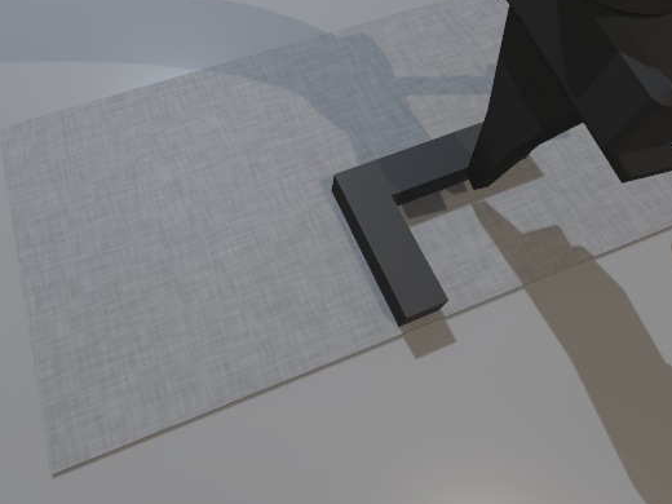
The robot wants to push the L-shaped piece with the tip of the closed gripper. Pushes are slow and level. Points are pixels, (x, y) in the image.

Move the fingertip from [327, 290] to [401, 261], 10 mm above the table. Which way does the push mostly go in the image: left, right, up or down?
right

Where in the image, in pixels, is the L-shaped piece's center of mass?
[421, 196]

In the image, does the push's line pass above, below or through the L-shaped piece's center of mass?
Below it

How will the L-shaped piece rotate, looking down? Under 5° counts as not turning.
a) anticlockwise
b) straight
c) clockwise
a
